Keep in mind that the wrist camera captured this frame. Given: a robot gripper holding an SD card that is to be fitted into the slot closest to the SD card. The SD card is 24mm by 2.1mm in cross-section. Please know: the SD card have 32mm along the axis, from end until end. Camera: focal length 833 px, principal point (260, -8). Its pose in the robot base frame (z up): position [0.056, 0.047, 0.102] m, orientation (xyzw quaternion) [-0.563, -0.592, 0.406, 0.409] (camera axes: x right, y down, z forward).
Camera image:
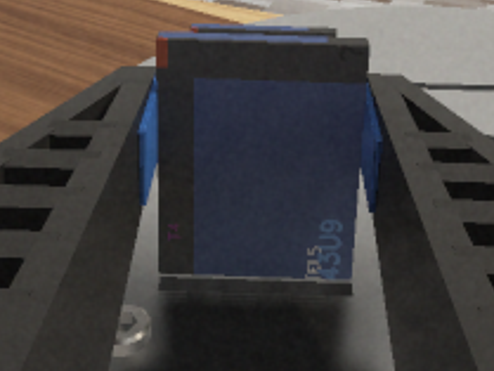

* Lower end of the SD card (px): (255, 272)
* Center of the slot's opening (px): (255, 286)
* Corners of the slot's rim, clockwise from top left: (160, 276), (351, 282), (353, 296), (157, 290)
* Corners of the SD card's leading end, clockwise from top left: (161, 263), (349, 270), (351, 281), (158, 274)
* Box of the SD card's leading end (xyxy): [158, 263, 351, 281]
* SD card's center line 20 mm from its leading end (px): (260, 131)
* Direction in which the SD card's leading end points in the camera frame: [-0.03, 0.94, 0.33]
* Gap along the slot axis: 2.1 mm
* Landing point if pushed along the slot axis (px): (254, 286)

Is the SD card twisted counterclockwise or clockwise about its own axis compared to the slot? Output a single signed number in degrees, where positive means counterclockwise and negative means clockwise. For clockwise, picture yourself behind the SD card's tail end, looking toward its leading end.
0

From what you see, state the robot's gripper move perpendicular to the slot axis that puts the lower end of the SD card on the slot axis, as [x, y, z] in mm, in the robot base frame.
[0.0, 0.1, 0.0]

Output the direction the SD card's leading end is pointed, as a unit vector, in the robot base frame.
[0.00, 0.00, -1.00]

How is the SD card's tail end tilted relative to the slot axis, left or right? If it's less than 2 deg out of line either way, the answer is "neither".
neither

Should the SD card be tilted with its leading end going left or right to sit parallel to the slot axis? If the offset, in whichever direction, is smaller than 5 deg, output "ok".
ok
